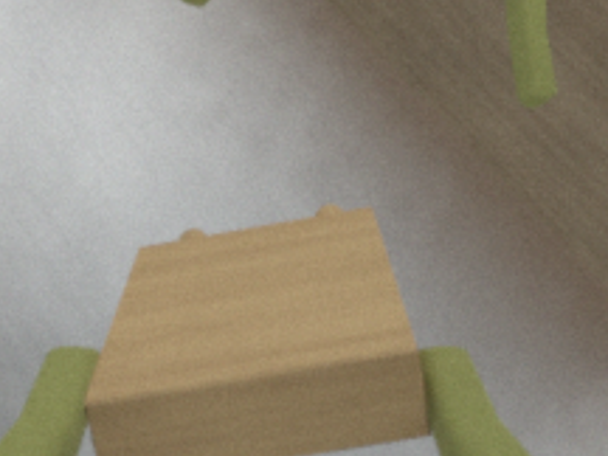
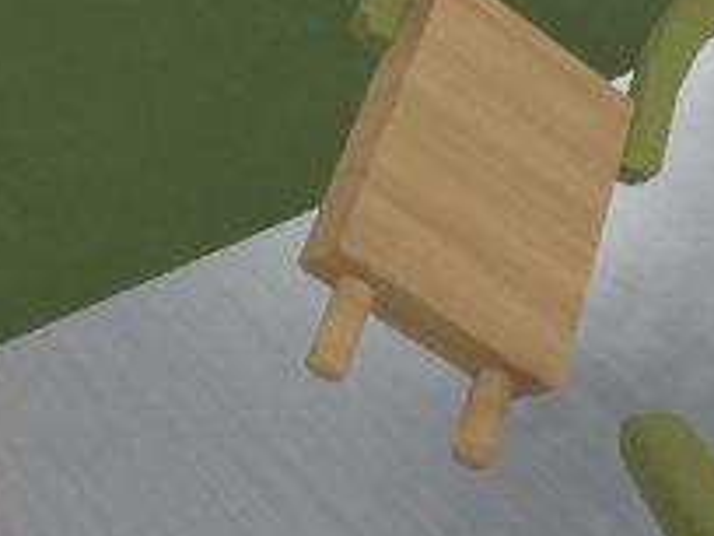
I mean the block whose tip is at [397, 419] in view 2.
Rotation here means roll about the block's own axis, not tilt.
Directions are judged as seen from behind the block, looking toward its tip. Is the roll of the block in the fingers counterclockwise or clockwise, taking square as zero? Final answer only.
counterclockwise
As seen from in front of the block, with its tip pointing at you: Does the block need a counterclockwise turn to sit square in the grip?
yes
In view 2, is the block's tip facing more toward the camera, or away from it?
toward
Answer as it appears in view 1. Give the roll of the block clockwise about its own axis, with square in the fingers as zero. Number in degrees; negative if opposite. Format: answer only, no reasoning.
-11
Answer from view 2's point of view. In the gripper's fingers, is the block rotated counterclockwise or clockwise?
clockwise
